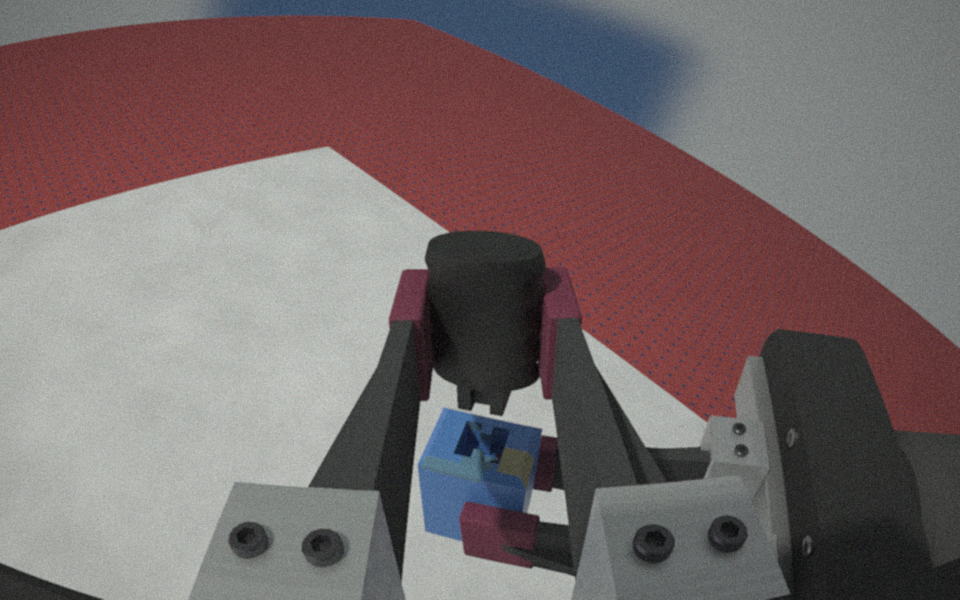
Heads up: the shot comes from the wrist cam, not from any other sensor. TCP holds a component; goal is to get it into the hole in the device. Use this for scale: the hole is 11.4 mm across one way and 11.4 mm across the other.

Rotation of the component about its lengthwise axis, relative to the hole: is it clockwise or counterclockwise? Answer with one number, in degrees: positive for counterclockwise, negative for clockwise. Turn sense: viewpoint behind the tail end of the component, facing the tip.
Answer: 0
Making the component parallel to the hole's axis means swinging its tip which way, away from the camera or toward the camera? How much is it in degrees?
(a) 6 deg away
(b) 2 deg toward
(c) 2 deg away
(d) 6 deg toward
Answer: a
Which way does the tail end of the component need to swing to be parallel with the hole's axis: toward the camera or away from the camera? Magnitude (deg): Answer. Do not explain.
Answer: Toward, 6 deg
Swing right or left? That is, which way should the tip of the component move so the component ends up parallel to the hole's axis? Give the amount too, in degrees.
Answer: Left, 2 deg
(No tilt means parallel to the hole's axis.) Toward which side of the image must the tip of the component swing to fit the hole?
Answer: Left
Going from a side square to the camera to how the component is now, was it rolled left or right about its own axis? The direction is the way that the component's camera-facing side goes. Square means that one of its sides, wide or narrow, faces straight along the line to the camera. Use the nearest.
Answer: Left
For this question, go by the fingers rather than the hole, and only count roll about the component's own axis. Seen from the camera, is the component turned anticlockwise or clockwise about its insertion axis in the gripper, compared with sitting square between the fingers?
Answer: Clockwise
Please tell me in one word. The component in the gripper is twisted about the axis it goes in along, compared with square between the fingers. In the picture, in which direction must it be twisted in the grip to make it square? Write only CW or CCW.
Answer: CCW
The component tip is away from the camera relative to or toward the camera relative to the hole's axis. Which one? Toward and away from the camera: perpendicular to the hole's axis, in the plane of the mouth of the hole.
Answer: Toward
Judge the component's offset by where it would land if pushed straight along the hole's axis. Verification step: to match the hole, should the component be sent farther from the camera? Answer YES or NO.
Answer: YES
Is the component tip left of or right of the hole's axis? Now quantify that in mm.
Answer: 0 mm
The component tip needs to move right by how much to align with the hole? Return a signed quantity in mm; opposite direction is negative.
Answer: 0
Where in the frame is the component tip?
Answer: (486,399)
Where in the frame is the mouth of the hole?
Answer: (482,441)
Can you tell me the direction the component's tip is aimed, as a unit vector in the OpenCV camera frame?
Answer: [0.01, 0.87, 0.50]
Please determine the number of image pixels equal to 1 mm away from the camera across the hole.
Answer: 3.1
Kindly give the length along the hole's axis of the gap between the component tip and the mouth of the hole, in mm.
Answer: 18 mm
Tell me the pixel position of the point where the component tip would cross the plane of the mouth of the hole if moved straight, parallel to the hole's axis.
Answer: (484,448)
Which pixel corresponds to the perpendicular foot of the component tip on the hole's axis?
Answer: (484,392)
